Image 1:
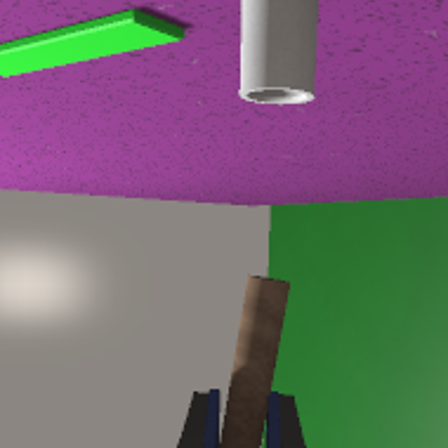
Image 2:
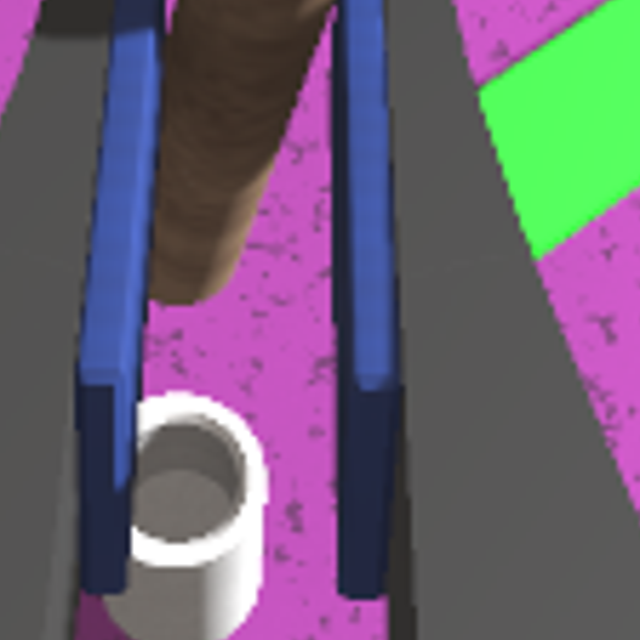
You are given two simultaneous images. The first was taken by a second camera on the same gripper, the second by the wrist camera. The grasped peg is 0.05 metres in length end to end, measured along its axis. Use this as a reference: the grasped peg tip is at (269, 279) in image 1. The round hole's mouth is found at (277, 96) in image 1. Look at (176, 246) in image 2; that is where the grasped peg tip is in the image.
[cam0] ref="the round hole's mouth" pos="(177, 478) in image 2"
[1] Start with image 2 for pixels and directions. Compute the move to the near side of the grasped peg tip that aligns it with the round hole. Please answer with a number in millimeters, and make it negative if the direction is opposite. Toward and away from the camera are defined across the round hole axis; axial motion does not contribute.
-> 4.4
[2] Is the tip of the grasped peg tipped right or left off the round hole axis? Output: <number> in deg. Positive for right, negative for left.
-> -8
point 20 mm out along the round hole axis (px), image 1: (273, 205)
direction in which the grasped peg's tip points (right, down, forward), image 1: [0.17, -0.97, -0.17]
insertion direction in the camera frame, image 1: [0.03, -0.99, -0.17]
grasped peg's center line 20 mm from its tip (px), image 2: (218, 113)
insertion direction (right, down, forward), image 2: [-0.03, 0.58, 0.81]
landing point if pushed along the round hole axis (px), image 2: (180, 424)
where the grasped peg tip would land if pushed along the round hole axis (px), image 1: (275, 101)
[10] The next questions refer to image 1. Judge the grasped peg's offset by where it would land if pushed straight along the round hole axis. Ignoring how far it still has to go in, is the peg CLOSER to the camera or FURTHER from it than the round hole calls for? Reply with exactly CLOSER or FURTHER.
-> FURTHER
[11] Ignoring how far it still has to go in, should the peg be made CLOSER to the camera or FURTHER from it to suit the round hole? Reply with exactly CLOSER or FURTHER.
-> CLOSER
